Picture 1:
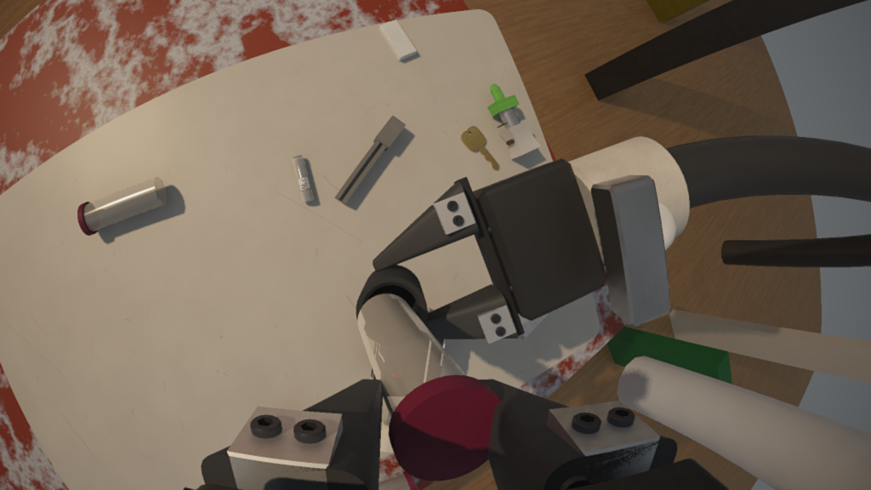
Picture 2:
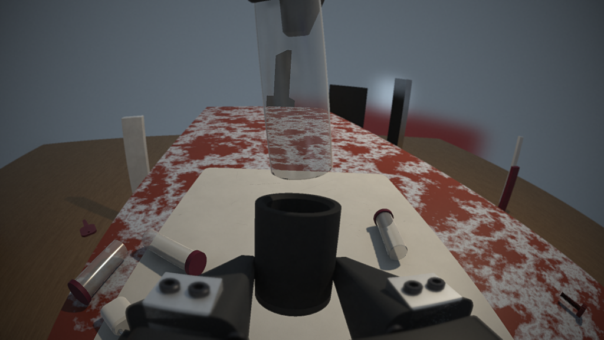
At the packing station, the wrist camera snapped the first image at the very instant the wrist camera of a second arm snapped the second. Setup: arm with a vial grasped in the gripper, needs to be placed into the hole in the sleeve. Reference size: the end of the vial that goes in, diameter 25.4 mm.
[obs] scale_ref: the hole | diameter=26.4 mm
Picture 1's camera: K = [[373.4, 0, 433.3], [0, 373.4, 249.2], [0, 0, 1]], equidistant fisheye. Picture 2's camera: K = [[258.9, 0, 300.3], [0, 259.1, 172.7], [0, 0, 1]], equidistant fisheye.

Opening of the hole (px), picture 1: [391, 312]
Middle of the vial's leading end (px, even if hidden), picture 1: [385, 319]
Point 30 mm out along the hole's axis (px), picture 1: [390, 330]
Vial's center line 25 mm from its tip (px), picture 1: [397, 341]
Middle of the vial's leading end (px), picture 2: [301, 170]
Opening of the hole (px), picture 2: [298, 202]
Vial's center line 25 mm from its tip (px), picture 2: [296, 108]
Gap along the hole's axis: 12.9 mm
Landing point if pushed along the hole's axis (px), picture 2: [299, 200]
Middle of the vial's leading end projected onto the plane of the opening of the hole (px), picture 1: [386, 312]
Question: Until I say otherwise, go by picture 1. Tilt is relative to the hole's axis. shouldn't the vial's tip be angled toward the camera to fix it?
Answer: no
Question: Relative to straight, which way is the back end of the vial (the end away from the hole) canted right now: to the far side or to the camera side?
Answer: Far side
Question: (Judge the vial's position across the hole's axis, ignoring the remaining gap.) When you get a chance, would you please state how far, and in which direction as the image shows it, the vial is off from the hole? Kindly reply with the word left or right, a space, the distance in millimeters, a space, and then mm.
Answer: left 2.7 mm
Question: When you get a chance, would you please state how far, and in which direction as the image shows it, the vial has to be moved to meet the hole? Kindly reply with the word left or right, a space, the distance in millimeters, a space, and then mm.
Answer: right 2.7 mm
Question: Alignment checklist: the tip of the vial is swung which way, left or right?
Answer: left
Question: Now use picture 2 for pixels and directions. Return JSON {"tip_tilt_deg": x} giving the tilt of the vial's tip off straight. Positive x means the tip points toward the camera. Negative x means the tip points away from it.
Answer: {"tip_tilt_deg": -11}
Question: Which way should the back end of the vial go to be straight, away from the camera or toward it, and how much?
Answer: Away from the camera, 11 degrees.
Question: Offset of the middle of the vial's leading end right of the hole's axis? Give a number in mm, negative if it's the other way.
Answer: 0.6
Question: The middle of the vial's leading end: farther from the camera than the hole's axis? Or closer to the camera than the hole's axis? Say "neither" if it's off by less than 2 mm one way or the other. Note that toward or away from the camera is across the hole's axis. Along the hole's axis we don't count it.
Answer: Farther
